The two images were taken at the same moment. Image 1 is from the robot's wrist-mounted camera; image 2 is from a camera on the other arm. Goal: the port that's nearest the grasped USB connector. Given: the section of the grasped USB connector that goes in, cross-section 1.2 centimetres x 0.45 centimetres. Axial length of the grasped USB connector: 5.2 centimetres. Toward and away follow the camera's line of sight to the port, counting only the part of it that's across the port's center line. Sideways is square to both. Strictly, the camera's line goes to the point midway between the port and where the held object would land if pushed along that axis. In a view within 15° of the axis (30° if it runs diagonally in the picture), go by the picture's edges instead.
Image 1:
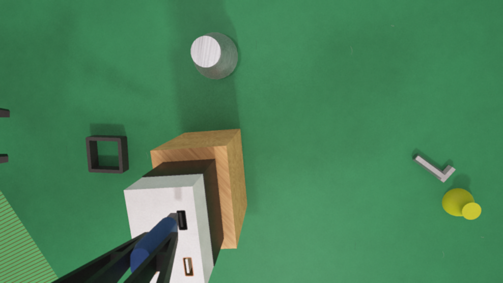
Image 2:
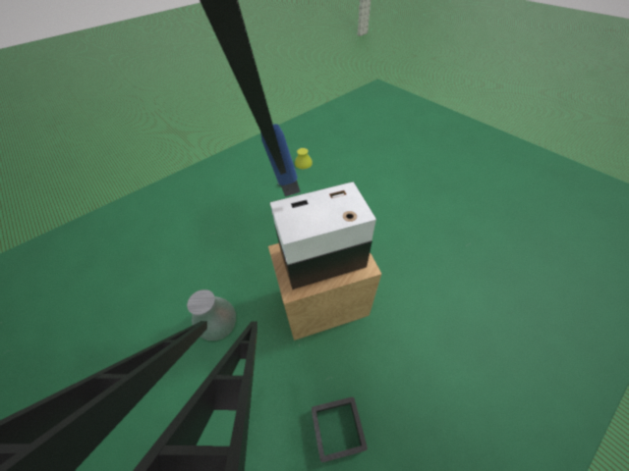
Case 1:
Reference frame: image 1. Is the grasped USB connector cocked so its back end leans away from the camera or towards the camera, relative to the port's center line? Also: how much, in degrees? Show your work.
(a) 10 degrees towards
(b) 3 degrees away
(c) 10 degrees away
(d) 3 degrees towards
If it were straight, the grasped USB connector would be seen about 32° from end-on
It's seen about 22° from end-on
Its back end leans 32 - 22 = 10° towards the camera, so its tip points away from the camera
Answer: a
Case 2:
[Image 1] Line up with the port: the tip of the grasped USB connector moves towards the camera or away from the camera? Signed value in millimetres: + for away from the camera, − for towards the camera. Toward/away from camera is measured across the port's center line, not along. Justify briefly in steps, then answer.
Image 1: tip at x=174, y=223, port at x=182, y=220
Image 2: tip at x=292, y=193, port at x=299, y=203
Let g be the gap along the axis, d the offset away from image 1's camera, and s the offset to the right in image 1
s ≈ -2.8 mm
In image 1 it looks 3.6 mm out along the axis: 0.51 g + 0.86 d + 0.01 s = 3.6
In image 2 it looks 8.5 mm out along the axis: 0.7 g - 0.34 d + 0.62 s = 8.5
Solving: g = 12.9 mm, d = -3.5 mm
Answer: 3.5
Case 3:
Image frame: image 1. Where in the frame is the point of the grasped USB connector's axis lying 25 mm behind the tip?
x=160, y=238
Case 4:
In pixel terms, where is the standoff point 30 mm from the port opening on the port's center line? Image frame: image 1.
x=164, y=246
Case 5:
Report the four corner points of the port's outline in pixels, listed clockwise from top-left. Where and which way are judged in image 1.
x=176, y=211, x=184, y=210, x=187, y=229, x=179, y=229
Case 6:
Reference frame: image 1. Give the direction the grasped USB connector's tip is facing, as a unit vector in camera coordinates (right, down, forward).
[0.00, -0.03, 1.00]
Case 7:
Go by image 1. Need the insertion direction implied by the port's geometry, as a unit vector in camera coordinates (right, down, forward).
[0.08, -0.19, 0.98]
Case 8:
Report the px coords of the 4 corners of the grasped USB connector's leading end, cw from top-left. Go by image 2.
x=284, y=193, x=299, y=188, x=300, y=192, x=285, y=197
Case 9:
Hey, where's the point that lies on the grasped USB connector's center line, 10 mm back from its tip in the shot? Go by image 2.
x=288, y=182
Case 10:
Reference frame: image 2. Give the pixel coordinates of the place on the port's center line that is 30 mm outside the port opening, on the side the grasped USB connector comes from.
x=296, y=173
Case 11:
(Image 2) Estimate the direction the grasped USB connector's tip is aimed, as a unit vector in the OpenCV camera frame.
[0.21, 0.64, 0.74]
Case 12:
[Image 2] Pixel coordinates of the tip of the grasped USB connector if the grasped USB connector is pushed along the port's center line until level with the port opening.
x=294, y=205
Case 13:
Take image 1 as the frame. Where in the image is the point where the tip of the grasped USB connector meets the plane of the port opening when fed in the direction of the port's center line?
x=181, y=213
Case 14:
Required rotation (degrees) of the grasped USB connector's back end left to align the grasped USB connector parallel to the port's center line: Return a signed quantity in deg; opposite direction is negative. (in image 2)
-10
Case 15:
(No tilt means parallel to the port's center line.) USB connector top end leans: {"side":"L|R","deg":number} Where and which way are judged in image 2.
{"side":"L","deg":10}
